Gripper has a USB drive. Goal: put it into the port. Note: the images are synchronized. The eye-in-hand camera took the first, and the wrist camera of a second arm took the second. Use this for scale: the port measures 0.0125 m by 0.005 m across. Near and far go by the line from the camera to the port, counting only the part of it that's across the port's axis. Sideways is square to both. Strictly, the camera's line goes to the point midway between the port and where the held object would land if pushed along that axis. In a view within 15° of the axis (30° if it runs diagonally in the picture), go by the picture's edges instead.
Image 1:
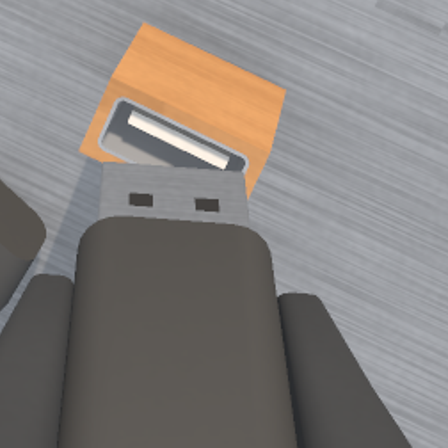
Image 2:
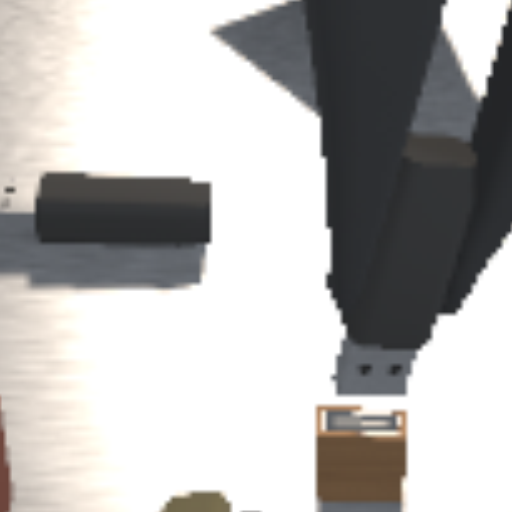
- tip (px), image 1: [171, 188]
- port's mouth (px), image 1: [172, 152]
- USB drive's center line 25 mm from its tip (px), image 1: [173, 393]
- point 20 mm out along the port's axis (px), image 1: [124, 268]
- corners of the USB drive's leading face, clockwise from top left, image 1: [102, 159], [244, 170], [239, 217], [98, 206]
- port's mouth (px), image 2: [361, 421]
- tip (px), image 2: [368, 387]
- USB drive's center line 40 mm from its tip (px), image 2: [426, 184]
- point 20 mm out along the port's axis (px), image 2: [363, 323]
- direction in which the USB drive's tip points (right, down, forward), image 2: [-0.27, 0.74, 0.61]
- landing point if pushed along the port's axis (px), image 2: [367, 420]
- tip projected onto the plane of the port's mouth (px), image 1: [185, 153]
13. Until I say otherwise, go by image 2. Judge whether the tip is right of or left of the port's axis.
right
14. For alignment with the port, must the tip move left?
yes
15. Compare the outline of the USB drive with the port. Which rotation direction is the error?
Counterclockwise
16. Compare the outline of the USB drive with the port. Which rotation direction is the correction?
Clockwise
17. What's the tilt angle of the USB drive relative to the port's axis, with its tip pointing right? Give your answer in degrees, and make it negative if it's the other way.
-12
